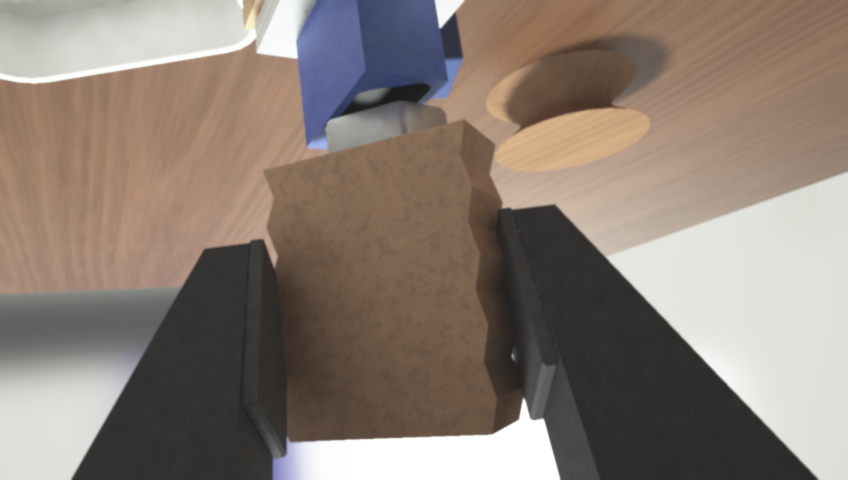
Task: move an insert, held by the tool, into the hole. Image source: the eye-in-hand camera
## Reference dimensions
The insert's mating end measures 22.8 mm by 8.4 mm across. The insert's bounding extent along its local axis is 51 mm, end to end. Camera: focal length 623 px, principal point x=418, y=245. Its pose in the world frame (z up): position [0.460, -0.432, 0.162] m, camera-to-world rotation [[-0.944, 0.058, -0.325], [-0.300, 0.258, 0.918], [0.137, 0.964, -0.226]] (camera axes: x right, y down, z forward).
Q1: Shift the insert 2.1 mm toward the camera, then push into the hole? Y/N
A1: No. That move goes the wrong way. Swing the insert's tail end 2° right and 4° toward the camera, pivoting on its leading end. Roll it 37° counterclockwise, as seen from its tail end. Shift the insert 2.1 mm away from the camera. Then push it straight in.
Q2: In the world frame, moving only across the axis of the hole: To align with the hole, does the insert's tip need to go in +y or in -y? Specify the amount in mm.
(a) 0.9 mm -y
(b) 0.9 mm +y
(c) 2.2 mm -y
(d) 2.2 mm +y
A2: d
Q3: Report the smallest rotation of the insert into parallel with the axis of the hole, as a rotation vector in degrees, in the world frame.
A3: [5, -1, 0]
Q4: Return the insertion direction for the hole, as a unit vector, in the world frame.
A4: [0.00, 0.00, -1.00]
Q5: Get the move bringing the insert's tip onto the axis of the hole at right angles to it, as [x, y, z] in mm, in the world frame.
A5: [-0.1, 2.2, 0.0]
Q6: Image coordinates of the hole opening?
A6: x=371, y=117
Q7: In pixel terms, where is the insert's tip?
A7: x=374, y=117
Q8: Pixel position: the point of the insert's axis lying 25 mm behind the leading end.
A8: x=388, y=264
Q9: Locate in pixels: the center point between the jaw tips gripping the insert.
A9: x=386, y=257
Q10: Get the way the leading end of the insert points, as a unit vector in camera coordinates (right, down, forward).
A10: [-0.10, -0.98, 0.16]
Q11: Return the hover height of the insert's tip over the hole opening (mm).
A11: 1.2
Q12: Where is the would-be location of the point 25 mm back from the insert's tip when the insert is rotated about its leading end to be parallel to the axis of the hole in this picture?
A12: x=393, y=262
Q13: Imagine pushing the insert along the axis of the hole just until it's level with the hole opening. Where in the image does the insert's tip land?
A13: x=373, y=111
